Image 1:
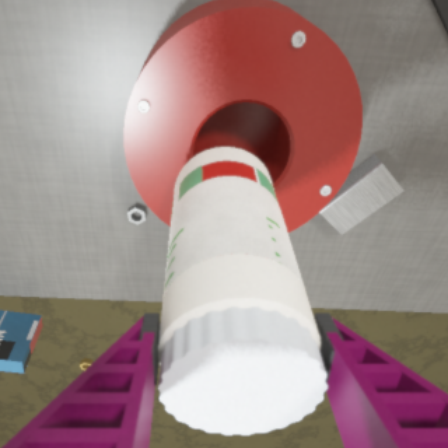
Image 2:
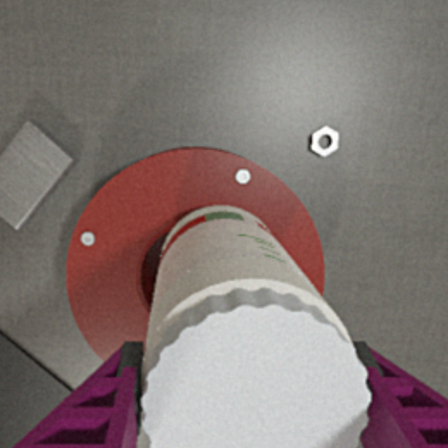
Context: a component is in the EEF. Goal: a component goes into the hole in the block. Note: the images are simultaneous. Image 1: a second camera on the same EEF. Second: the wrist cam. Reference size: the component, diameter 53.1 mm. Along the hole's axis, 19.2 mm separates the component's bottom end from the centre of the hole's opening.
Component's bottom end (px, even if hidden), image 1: (222, 193)
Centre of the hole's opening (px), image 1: (241, 155)
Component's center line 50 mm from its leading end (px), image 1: (227, 246)
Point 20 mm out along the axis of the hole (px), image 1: (245, 171)
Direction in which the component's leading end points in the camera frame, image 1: [0.01, -0.66, 0.75]
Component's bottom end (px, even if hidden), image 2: (219, 263)
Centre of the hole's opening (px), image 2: (194, 279)
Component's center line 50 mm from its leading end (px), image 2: (227, 299)
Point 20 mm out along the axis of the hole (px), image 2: (194, 291)
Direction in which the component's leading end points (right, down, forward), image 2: [-0.01, -0.35, 0.94]
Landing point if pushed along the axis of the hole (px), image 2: (216, 253)
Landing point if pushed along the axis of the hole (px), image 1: (221, 177)
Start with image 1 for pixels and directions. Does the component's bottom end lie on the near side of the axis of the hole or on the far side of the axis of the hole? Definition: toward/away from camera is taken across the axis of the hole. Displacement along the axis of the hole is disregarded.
Far side
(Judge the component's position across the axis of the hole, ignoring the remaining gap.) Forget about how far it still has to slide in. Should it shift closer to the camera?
Yes
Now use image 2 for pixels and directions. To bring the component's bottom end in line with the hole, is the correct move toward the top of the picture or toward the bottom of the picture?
Down
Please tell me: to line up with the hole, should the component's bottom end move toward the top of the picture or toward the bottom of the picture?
Down
